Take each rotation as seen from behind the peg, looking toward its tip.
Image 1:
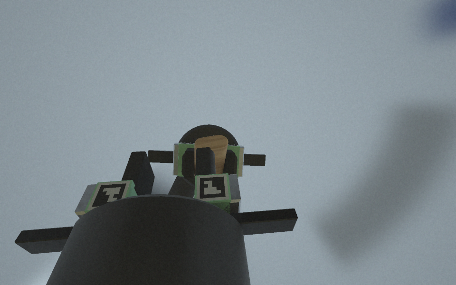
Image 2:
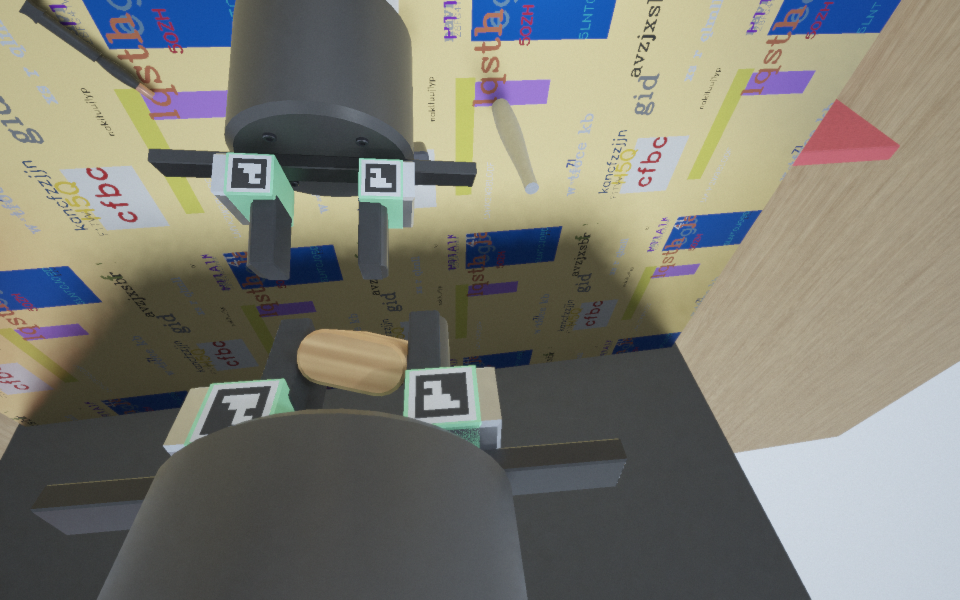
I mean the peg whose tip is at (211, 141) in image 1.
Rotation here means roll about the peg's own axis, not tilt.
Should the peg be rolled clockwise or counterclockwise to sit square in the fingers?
counterclockwise
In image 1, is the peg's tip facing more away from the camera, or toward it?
toward
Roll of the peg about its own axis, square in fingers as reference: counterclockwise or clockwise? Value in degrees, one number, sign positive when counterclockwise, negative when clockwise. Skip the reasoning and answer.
-16
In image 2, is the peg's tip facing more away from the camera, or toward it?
away
